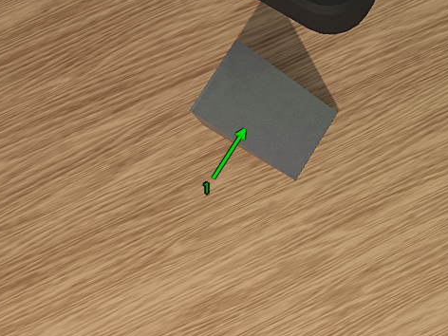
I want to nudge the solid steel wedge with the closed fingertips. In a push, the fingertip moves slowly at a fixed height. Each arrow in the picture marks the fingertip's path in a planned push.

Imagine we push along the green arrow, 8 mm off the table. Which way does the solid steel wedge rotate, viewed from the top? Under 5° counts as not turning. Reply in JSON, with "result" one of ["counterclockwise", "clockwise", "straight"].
{"result": "straight"}
